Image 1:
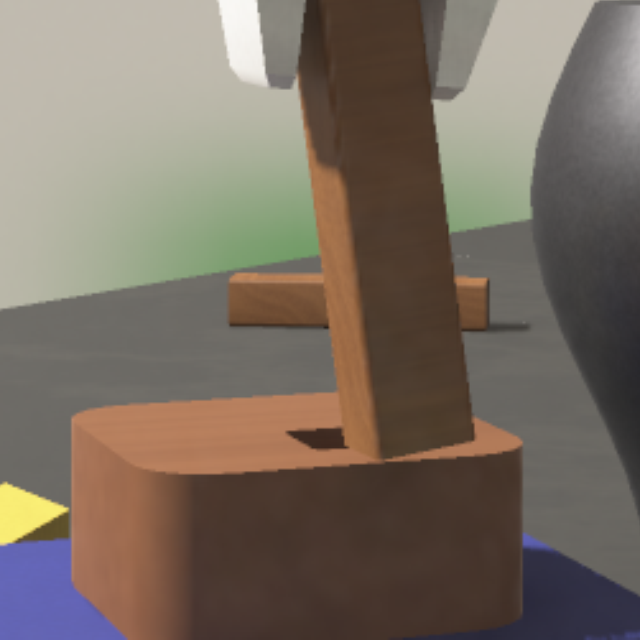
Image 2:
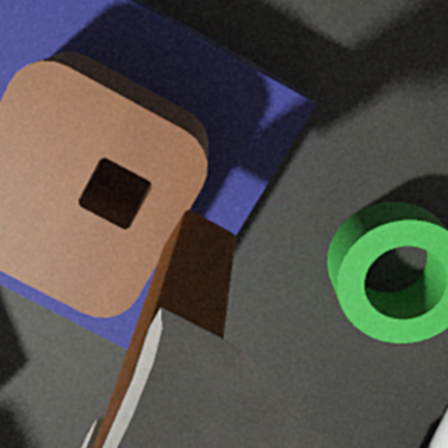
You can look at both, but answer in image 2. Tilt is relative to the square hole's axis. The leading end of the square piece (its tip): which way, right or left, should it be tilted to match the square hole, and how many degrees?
Left, 3°
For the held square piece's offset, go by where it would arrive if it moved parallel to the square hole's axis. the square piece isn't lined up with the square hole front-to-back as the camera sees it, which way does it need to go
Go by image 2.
forward, toward the camera
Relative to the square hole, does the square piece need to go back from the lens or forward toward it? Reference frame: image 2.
Forward toward the lens, 3.3 mm.
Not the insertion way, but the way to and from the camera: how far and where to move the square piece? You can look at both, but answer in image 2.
3.3 mm closer to the camera
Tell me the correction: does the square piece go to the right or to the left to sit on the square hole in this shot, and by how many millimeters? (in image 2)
To the left, 14.4 millimeters
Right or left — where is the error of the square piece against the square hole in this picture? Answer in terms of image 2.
Right
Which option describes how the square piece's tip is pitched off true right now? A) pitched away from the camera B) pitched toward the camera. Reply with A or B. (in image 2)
B
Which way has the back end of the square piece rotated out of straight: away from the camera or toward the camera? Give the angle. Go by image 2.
Away from the camera, 7°
